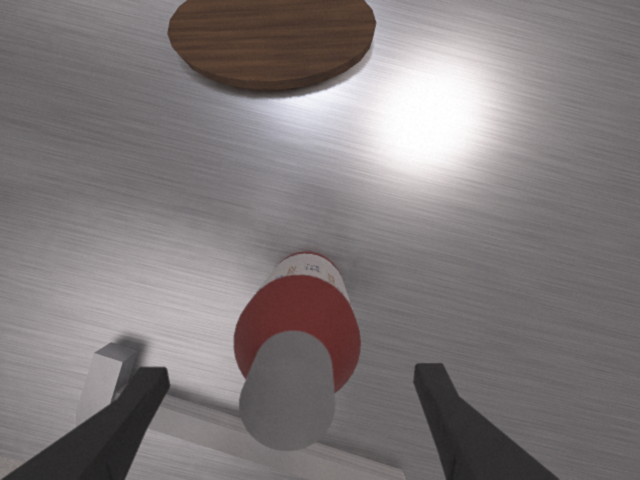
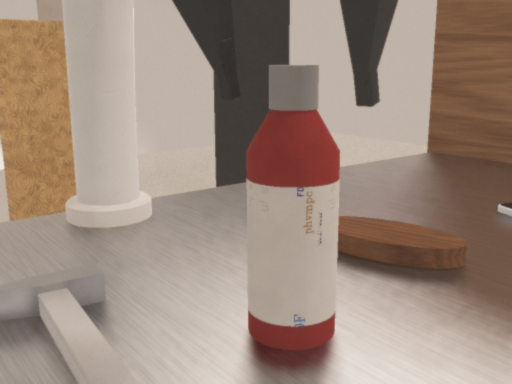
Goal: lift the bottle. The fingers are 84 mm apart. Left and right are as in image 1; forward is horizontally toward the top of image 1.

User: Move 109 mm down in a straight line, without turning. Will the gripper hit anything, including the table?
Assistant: Yes.
